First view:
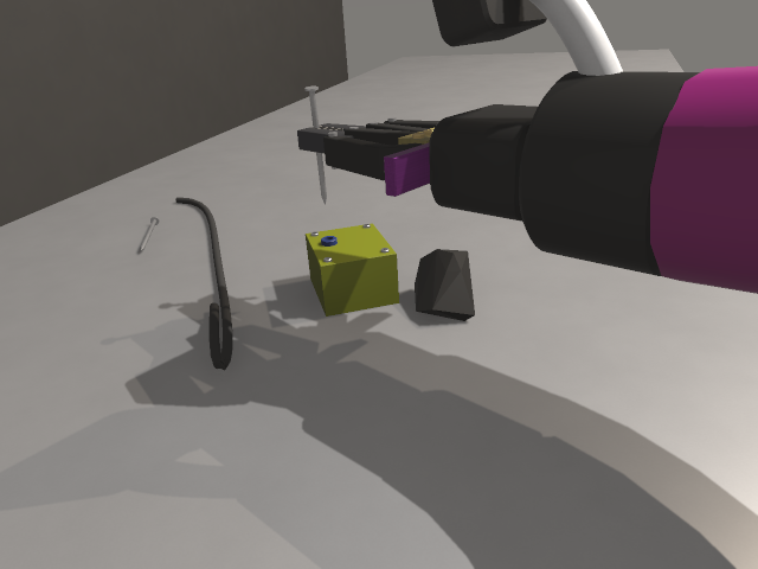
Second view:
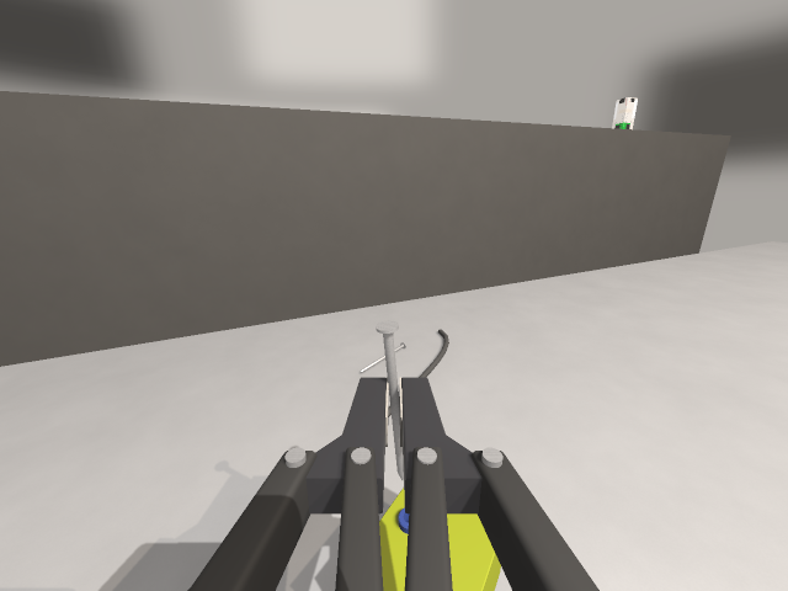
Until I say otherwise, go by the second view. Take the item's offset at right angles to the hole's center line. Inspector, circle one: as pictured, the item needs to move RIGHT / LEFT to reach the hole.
Right
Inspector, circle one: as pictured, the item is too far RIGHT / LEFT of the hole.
Left
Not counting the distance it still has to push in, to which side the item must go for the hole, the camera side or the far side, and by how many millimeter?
To the far side, 2.9 mm.
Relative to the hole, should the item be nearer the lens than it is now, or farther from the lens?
Farther
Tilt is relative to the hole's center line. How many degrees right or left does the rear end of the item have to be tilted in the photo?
3.1° right.
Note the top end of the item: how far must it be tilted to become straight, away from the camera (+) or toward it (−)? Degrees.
2.5°
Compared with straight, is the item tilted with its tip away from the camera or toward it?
It's tilted with its tip away from the camera.
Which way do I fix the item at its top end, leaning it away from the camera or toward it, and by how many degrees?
Away from the camera, 2.5°
